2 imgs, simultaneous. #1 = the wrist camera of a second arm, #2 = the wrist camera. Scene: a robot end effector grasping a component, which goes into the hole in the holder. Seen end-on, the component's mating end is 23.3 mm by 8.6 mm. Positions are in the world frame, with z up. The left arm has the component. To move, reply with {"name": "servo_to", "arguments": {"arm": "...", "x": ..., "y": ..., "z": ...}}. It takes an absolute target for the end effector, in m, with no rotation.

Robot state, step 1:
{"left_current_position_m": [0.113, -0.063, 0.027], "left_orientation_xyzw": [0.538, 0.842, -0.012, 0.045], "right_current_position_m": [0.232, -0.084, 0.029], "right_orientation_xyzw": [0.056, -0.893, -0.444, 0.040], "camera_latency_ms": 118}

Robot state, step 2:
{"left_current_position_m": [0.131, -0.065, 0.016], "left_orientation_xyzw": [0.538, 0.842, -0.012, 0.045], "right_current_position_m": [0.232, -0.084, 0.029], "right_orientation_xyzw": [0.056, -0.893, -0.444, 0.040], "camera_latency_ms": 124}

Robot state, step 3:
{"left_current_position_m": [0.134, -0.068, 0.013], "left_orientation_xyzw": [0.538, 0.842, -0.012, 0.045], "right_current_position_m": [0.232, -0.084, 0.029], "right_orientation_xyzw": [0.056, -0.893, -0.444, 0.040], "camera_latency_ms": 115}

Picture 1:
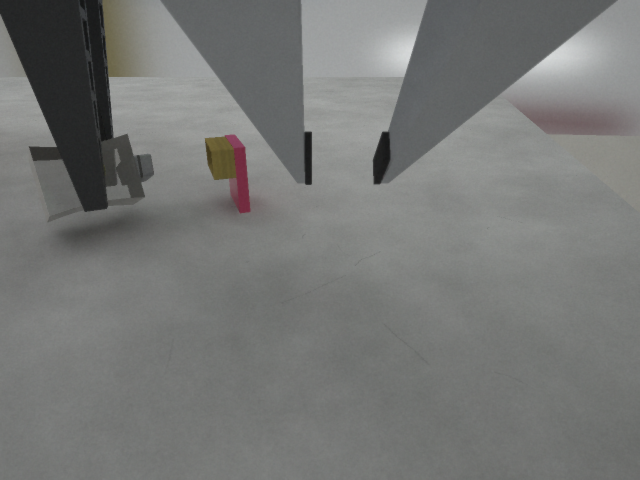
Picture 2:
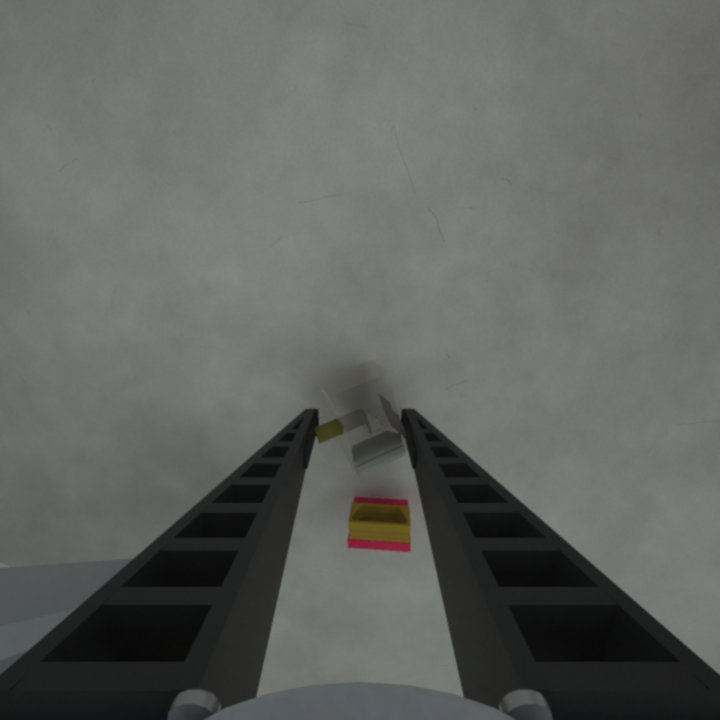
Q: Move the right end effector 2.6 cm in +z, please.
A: {"name": "servo_to", "arguments": {"arm": "right", "x": 0.232, "y": -0.084, "z": 0.055}}

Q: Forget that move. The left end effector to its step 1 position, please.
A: {"name": "servo_to", "arguments": {"arm": "left", "x": 0.113, "y": -0.063, "z": 0.027}}

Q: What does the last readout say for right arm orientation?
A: [0.056, -0.893, -0.444, 0.040]
